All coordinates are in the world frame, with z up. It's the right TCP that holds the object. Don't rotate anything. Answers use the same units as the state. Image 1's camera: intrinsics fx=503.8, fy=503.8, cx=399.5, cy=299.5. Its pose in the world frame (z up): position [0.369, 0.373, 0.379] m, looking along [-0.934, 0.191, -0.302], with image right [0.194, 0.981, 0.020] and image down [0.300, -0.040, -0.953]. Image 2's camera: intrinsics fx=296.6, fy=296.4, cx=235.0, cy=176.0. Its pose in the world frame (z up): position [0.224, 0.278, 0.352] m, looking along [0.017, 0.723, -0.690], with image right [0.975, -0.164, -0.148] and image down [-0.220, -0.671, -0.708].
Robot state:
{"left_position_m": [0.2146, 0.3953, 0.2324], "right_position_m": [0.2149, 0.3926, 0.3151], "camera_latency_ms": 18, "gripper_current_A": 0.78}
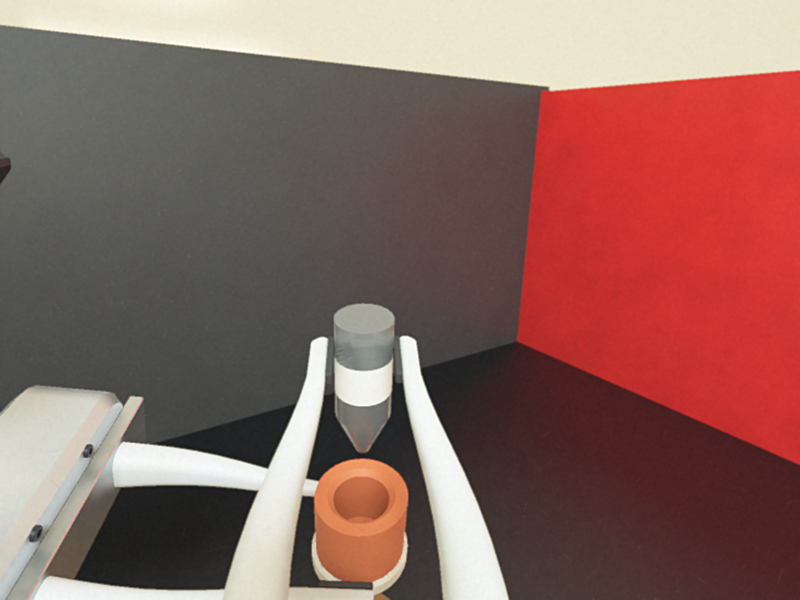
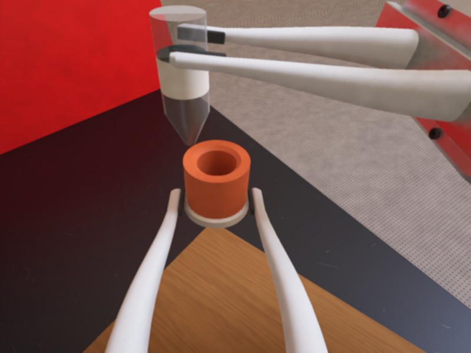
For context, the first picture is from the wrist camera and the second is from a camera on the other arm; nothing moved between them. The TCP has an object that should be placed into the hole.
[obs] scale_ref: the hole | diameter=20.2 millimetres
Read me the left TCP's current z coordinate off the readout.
0.2324 m

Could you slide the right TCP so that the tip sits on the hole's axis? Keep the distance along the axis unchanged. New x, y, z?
[0.2272, 0.3909, 0.3126]
